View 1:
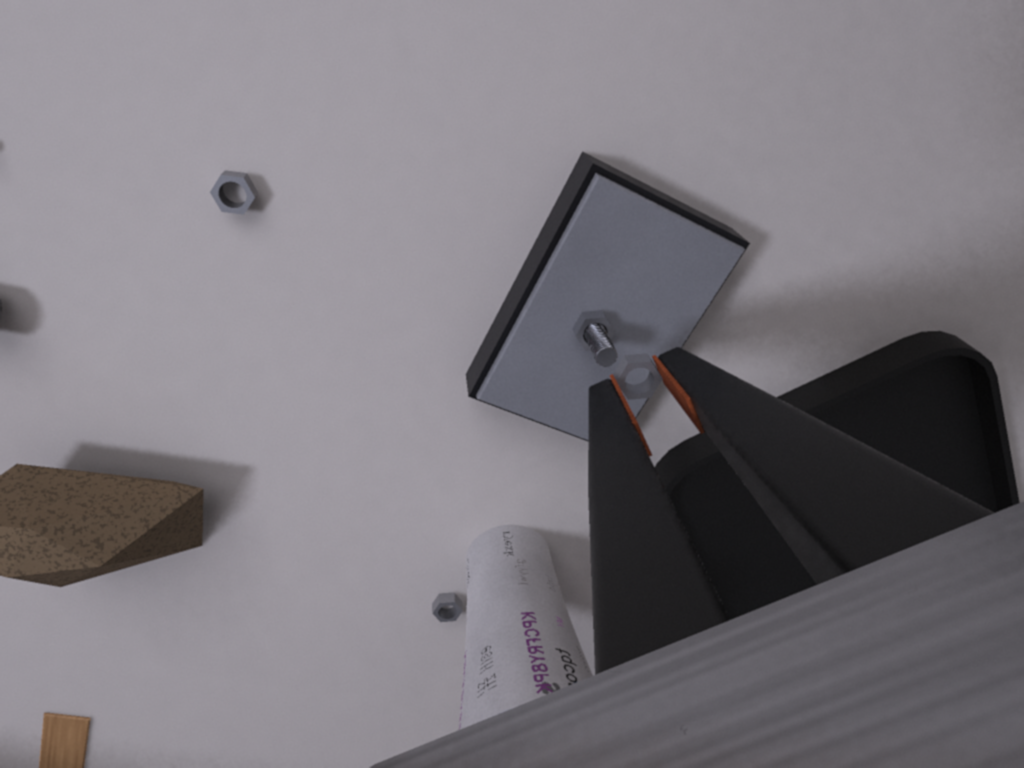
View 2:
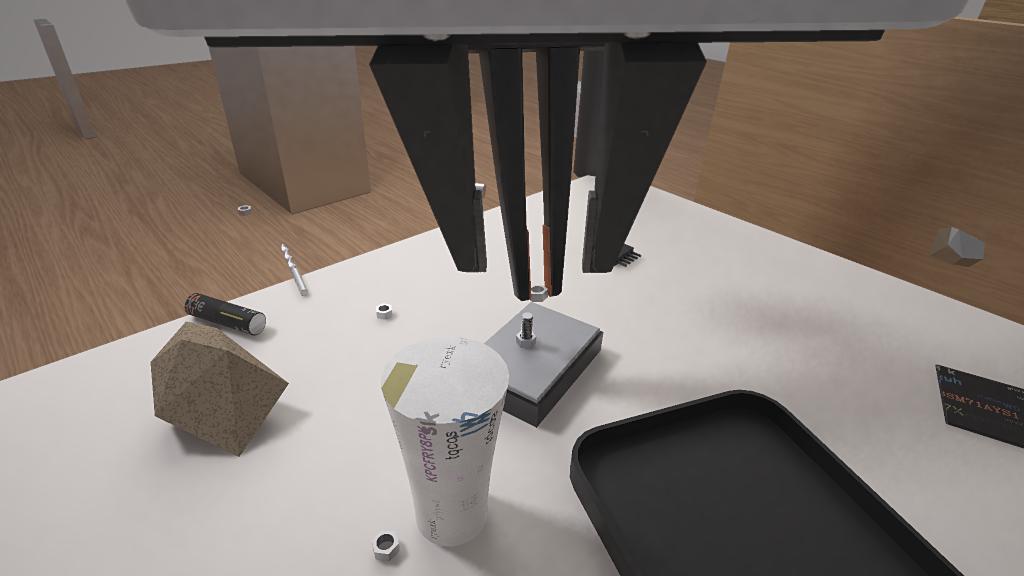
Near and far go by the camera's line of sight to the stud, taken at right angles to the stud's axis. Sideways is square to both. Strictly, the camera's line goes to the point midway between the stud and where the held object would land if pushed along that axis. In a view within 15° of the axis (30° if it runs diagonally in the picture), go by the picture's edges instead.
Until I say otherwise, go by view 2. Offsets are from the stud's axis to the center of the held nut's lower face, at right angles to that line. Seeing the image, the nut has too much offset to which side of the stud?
The right

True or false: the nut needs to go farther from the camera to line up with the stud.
False

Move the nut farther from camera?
No

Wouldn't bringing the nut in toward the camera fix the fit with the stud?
Yes
